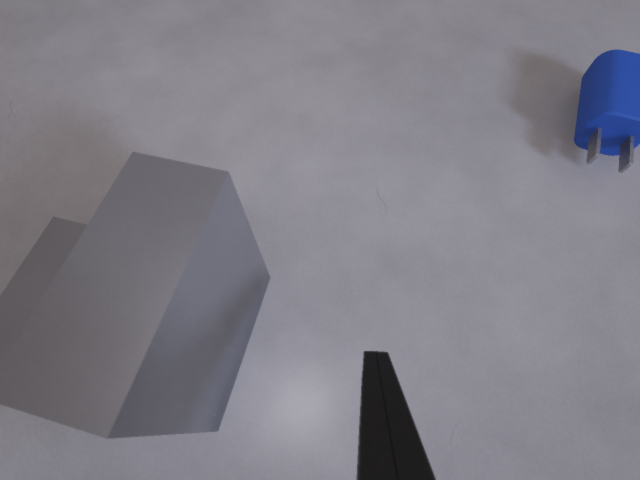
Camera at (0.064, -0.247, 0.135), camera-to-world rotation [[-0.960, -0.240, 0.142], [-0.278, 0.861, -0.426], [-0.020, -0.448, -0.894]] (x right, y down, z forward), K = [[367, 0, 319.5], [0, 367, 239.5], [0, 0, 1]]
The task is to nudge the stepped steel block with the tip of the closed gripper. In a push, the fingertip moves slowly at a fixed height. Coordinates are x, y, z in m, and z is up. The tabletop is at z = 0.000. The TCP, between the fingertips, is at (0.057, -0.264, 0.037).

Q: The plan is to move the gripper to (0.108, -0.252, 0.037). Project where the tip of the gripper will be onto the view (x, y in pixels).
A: (172, 350)

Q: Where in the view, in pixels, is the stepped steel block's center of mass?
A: (152, 311)

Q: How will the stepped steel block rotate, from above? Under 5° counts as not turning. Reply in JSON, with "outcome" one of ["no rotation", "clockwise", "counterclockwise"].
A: {"outcome": "clockwise"}

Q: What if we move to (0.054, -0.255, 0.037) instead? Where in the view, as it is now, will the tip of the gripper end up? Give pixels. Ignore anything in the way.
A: (375, 402)

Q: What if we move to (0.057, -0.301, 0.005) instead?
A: (385, 276)
